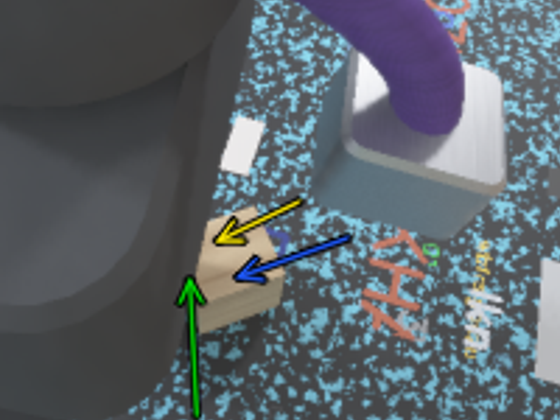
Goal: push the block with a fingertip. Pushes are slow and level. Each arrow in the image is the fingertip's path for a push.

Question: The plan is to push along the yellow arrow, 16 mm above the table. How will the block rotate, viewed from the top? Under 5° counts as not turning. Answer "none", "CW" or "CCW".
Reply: CCW
